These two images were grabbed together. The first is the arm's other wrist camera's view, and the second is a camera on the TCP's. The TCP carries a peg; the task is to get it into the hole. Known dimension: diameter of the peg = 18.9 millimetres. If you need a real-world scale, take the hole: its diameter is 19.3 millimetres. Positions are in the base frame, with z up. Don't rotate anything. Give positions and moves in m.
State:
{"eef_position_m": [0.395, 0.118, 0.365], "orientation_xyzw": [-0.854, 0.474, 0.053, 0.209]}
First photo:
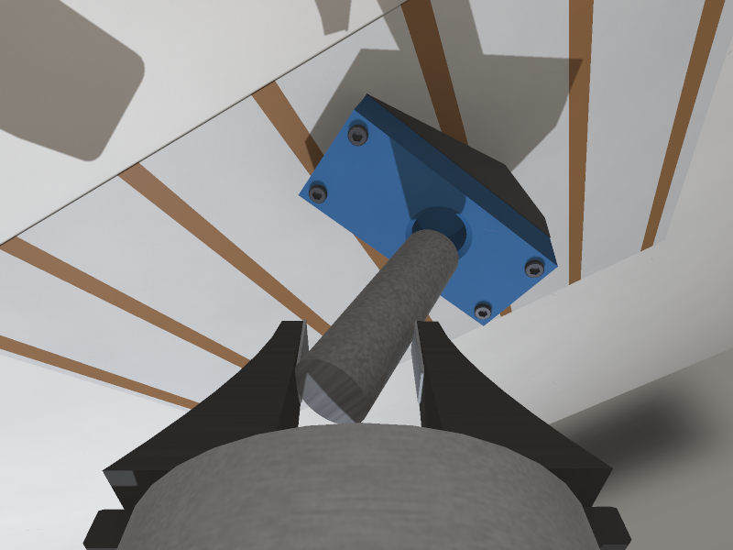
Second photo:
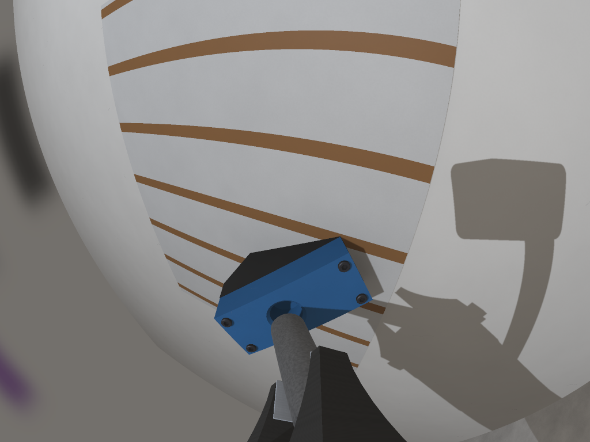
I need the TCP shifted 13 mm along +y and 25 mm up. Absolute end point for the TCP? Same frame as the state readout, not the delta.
[0.395, 0.131, 0.390]
